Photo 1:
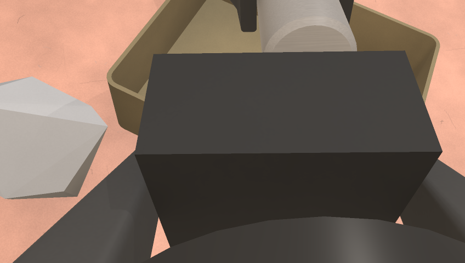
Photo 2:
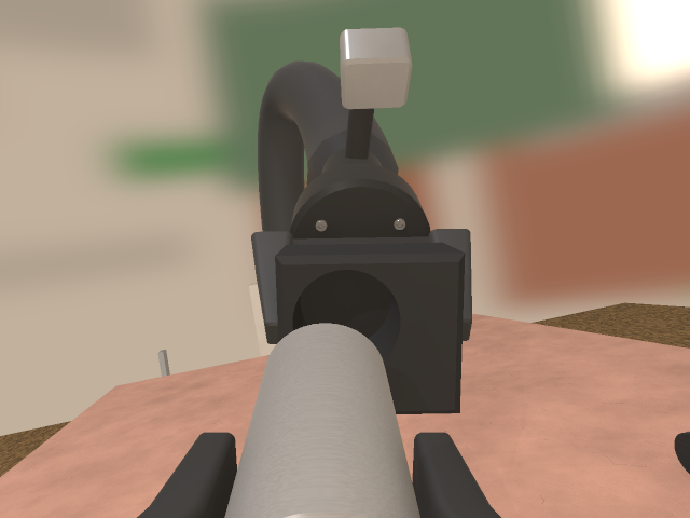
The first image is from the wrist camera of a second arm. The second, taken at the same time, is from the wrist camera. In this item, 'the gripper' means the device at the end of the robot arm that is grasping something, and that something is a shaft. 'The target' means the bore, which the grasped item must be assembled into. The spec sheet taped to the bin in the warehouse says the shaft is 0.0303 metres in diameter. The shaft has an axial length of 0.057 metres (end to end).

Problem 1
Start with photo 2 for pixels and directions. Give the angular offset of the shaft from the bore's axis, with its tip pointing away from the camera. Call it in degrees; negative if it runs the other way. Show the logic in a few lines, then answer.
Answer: If it were straight, the shaft would be seen about 24° from end-on
It's seen about 32° from end-on
Its back end leans 32 - 24 = 8° farther from the camera, so its tip points closer to the camera
Final answer: -8
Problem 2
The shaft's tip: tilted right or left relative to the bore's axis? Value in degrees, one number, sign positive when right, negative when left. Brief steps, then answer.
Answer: Tip at (325, 374)
30 mm back along its center line: (324, 460)
If it were straight, that would be at (320, 441)
The difference has a component of 3.8 px right
At about 5.37 px/mm, that's 3.8 / 5.37 = 0.7 mm
Its back end leans asin(0.7 / 30) = 1° that way, so its tip points left
Final answer: -1
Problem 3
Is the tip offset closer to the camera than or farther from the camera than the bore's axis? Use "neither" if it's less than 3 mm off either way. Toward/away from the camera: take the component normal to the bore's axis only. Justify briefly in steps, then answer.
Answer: Photo 2: tip at (325, 374), bore at (346, 322)
Photo 1: tip at (310, 62), bore at (300, 103)
Let g be the gap along the axis, d the offset away from photo 2's camera, and s the offset to the right in photo 2
s ≈ -5.8 mm
In photo 2 it looks 12.6 mm out along the axis: 0.29 g + 0.95 d + 0.07 s = 12.6
In photo 1 it looks 12.8 mm out along the axis: 0.75 g - 0.65 d + 0.1 s = 12.8
Solving: g = 23.5 mm, d = 6.5 mm
Final answer: Farther
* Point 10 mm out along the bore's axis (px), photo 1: (297, 77)
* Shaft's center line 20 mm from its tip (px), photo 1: (302, 29)
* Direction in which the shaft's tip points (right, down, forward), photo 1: [0.01, 0.70, -0.71]
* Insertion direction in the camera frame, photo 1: [0.00, 0.79, -0.61]
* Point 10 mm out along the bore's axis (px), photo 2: (347, 333)
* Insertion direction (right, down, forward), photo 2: [-0.01, -0.16, 0.99]
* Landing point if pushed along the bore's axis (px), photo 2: (327, 342)
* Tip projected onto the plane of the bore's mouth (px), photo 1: (319, 118)
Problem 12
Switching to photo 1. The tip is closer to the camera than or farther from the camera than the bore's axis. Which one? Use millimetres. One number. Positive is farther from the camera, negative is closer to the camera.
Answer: 7.3
